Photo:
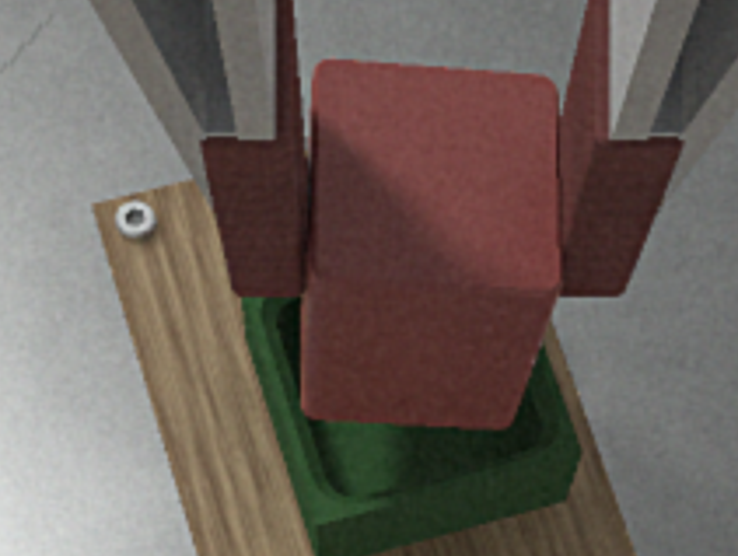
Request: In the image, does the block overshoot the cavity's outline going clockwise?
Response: Yes.
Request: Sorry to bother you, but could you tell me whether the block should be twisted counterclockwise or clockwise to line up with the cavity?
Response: Counterclockwise
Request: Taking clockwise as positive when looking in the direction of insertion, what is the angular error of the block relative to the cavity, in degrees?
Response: 17.1°
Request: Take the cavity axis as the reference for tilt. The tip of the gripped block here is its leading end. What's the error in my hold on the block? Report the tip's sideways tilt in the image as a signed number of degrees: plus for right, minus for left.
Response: -4.0°
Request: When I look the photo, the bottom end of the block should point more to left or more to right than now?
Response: right
